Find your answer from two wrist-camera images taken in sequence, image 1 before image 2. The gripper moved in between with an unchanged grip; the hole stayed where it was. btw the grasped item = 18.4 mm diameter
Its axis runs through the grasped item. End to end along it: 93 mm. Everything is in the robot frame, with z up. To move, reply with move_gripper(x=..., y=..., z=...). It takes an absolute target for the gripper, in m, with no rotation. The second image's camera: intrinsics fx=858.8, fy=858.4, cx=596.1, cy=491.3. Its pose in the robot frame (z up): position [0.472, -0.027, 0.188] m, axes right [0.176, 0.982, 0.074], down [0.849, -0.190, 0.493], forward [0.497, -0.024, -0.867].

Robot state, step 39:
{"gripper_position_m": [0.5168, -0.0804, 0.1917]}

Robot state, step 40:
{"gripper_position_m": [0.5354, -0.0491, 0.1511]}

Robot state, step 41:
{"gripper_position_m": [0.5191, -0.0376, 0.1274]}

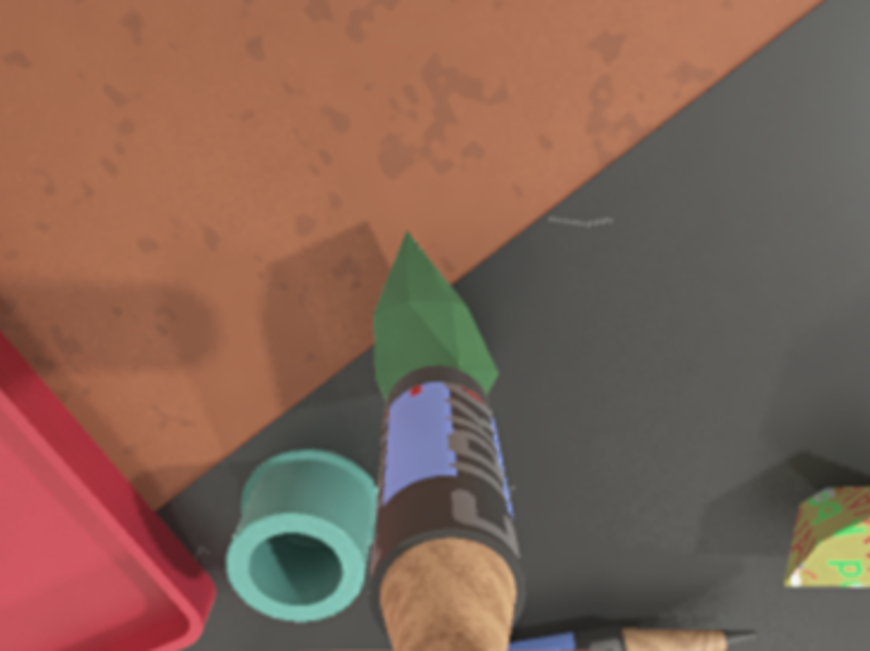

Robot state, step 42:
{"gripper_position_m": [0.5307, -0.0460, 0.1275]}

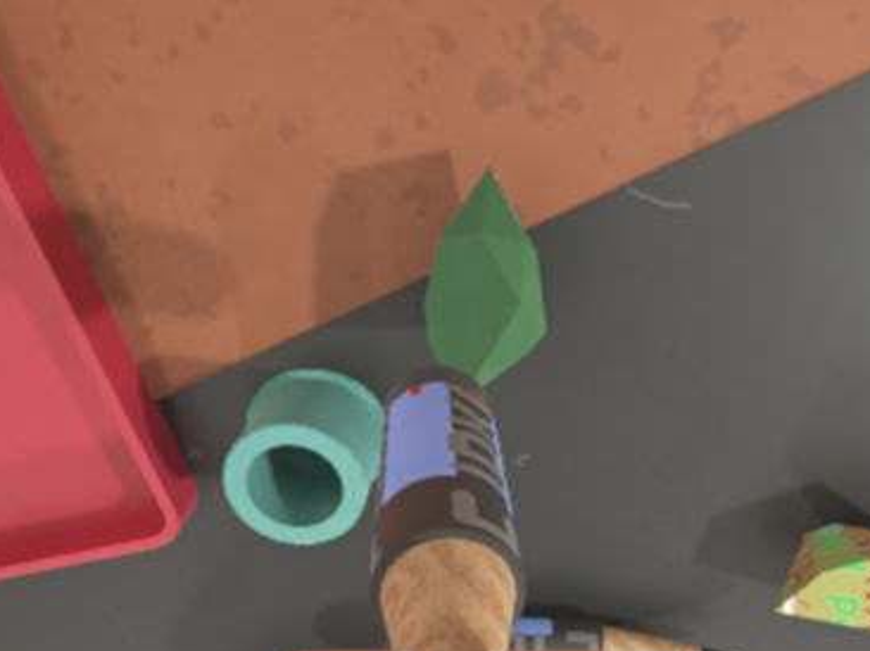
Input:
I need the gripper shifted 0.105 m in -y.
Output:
move_gripper(x=0.5307, y=-0.1510, z=0.1275)
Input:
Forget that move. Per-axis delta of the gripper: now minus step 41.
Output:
[0.0116, -0.0084, 0.0001]
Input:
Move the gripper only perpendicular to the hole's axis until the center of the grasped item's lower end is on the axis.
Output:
move_gripper(x=0.5502, y=-0.0843, z=0.1275)
